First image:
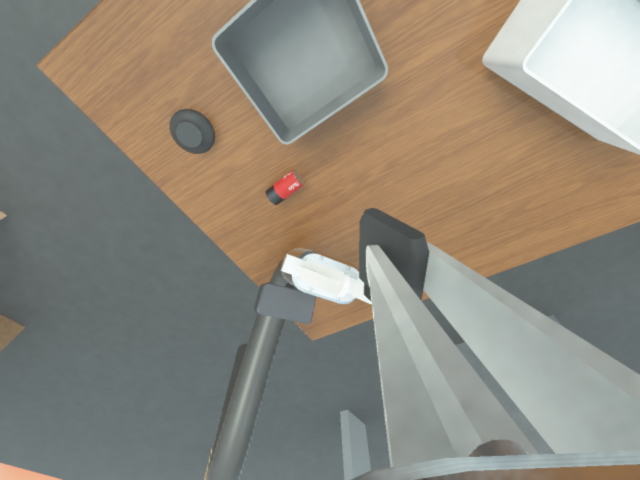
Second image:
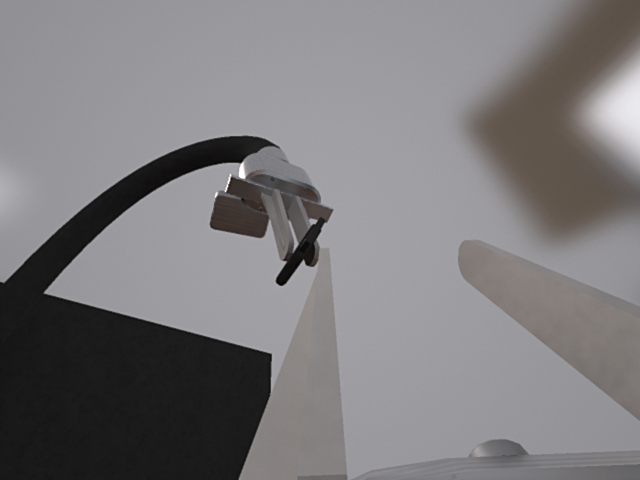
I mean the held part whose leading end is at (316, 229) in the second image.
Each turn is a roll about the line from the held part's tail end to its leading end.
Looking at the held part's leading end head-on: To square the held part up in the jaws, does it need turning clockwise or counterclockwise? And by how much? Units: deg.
28° counterclockwise
